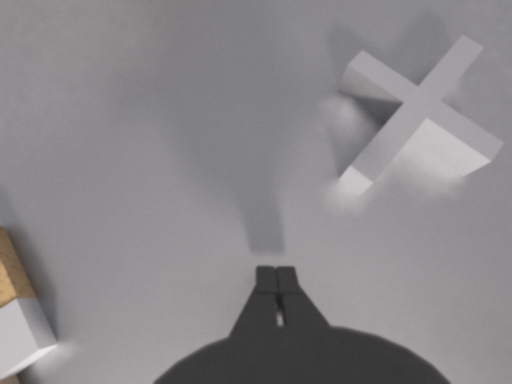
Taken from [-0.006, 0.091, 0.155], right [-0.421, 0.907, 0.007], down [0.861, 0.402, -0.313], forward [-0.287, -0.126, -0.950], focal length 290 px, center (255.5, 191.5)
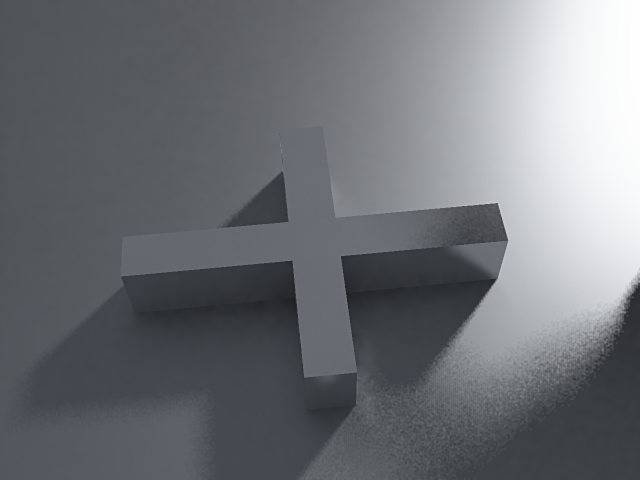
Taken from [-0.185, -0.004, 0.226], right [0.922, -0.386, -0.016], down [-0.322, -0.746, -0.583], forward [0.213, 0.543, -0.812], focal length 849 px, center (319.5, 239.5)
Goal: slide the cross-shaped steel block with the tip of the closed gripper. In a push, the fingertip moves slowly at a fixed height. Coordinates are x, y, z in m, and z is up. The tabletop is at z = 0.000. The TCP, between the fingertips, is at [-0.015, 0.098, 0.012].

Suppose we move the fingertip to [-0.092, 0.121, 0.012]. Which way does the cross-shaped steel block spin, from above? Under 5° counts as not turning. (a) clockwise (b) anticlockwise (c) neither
c

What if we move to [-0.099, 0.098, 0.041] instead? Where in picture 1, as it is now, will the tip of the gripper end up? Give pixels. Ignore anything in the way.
[352, 104]

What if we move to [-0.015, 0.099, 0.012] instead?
[276, 277]
